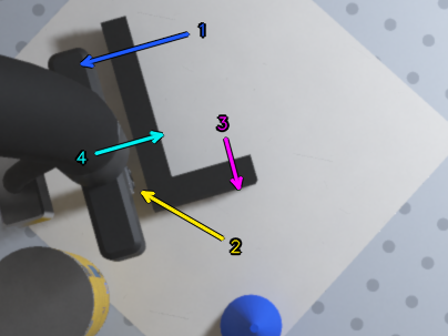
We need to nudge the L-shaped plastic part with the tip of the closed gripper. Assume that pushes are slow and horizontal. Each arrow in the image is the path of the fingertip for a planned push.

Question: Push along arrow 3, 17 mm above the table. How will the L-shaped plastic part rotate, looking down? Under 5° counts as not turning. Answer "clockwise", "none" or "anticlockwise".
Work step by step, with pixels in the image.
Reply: The push goes from [225, 139] to [238, 187].
In the image, it goes mostly down.
The center of mass is at [162, 134].
The push's line passes right of the center of mass.
Pushing down, right of the center of mass, turns it clockwise.
Answer: clockwise
